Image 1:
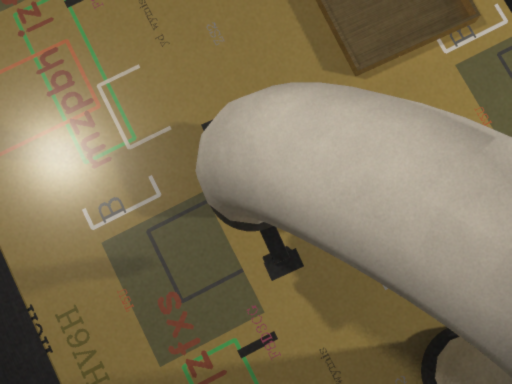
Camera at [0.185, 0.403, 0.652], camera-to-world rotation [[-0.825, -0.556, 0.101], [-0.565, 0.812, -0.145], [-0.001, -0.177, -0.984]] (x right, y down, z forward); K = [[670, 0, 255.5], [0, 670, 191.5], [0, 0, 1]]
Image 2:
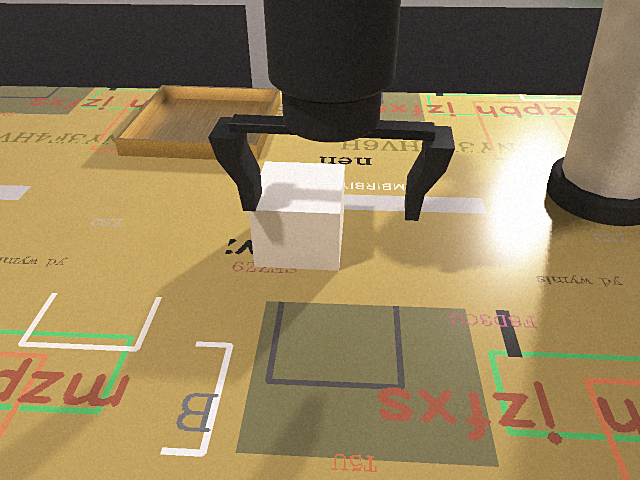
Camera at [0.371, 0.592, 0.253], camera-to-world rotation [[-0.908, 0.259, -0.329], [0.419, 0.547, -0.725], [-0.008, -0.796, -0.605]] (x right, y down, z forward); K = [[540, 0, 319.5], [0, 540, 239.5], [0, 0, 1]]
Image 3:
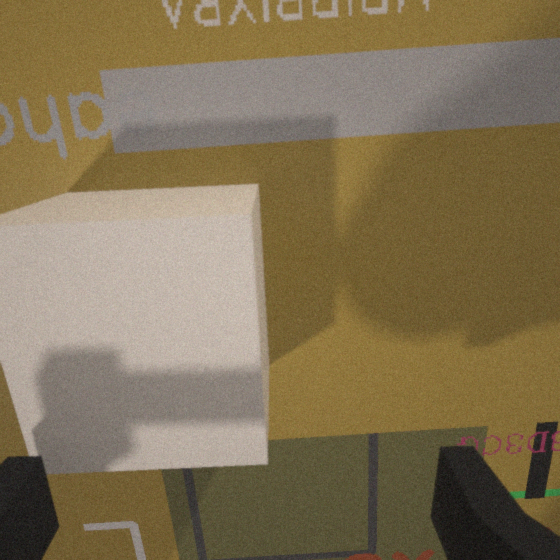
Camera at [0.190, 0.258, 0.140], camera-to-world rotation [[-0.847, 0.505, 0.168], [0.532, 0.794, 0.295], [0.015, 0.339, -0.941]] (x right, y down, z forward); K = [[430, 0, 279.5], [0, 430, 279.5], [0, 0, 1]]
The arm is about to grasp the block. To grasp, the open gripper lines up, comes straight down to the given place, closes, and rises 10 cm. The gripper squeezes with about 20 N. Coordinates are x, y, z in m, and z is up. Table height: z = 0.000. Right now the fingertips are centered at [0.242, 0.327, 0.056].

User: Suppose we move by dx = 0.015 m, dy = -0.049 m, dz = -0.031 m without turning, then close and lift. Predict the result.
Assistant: It's held firmly, and lifts cleanly.
